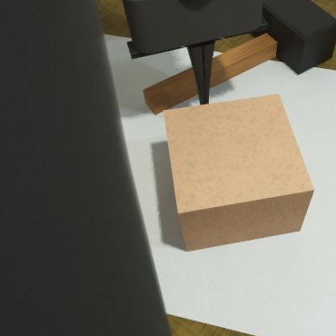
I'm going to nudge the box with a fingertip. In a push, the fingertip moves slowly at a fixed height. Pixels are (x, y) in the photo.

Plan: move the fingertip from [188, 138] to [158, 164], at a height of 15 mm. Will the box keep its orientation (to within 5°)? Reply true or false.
false
